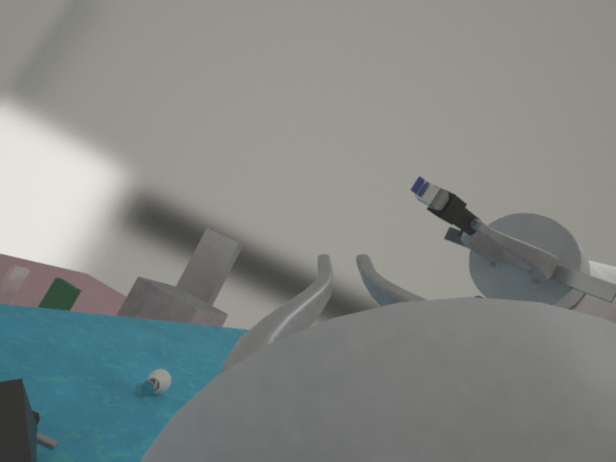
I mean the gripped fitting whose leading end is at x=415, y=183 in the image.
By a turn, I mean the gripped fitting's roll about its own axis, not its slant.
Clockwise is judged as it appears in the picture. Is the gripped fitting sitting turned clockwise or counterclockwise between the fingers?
clockwise
